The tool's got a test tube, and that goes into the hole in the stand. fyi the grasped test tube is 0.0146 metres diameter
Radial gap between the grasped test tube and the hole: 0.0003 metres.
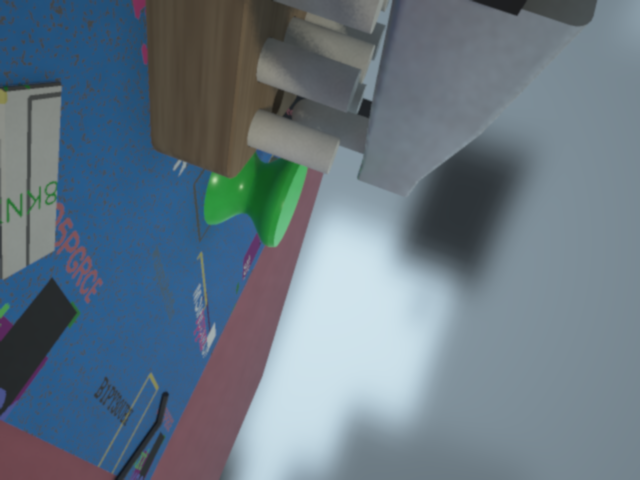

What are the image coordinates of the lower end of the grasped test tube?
(292, 110)
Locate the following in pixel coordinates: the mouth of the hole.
(278, 100)
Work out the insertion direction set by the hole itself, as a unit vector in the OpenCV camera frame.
[-0.94, -0.35, 0.05]
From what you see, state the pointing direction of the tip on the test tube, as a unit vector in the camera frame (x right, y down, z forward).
[-0.94, -0.34, 0.01]
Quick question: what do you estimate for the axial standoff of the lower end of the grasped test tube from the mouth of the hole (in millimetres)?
8 mm
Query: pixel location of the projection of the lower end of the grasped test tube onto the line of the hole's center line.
(295, 106)
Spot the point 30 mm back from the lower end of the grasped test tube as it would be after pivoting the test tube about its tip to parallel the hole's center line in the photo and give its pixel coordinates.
(359, 134)
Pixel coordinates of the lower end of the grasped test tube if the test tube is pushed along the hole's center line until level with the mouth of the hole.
(276, 104)
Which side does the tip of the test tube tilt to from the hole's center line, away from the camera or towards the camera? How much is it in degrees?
Towards, 2°
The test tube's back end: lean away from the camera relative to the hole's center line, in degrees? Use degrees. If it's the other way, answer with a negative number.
2
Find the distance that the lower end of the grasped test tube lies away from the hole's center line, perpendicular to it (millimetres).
2 mm
